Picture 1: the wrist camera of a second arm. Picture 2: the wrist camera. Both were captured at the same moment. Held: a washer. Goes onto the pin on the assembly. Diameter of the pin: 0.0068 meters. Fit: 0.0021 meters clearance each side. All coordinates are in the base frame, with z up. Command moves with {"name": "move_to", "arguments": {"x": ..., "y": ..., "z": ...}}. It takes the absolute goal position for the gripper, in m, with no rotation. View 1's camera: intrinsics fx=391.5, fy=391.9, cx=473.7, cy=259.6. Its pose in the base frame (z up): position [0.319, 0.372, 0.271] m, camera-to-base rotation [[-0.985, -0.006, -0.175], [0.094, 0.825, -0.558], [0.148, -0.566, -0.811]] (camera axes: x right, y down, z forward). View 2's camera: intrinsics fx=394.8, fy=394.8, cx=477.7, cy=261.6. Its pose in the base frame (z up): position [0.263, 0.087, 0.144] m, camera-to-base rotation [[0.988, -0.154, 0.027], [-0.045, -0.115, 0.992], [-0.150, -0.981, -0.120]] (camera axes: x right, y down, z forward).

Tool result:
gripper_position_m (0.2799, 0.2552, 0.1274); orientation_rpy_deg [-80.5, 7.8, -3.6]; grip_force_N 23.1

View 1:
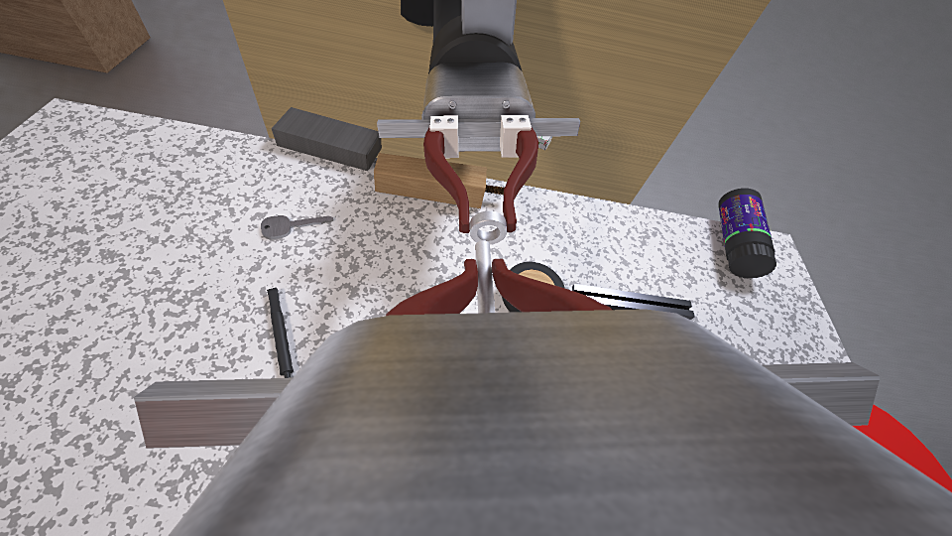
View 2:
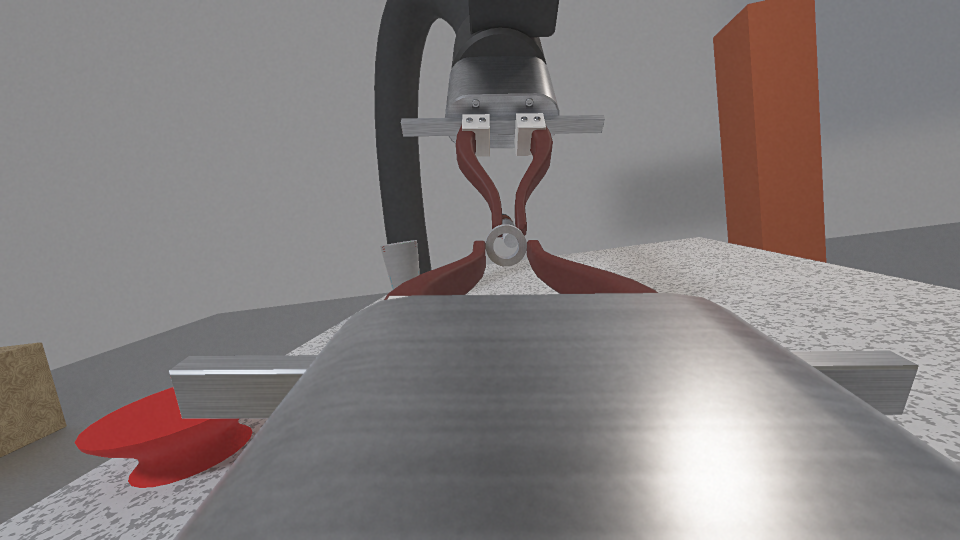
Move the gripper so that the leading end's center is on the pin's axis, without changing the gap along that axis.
{"name": "move_to", "arguments": {"x": 0.2831, "y": 0.2550, "z": 0.1275}}
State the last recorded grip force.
23.1 N
